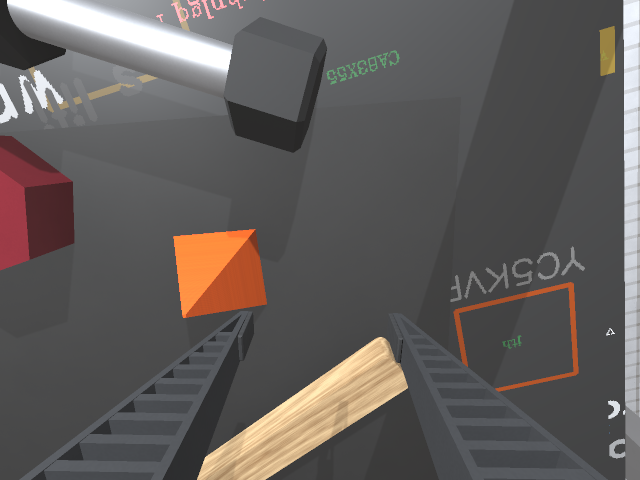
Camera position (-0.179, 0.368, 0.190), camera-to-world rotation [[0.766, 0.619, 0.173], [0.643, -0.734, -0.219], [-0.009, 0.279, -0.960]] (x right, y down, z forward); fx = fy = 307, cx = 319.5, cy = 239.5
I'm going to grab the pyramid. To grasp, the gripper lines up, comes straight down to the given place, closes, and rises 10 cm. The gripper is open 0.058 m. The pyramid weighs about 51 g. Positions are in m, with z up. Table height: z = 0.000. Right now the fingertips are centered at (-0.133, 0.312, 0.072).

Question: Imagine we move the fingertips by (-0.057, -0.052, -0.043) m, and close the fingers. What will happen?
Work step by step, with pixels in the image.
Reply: Open fingertips: (135, 287) and (236, 288)
Their height above the table: 0.030 m
Way in: clear.
The fingers overlap it by 0.028 m from their tips.
Width at the pads: 0.027 m
Once gripped, the pads press on it about 25° from head-on.
Weight: about 51 g
Center of mass: (214, 280), 0.002 m horizontally from the middle of where it's gripped
The pads can hold that.
Answer: It's held firmly, and lifts cleanly.
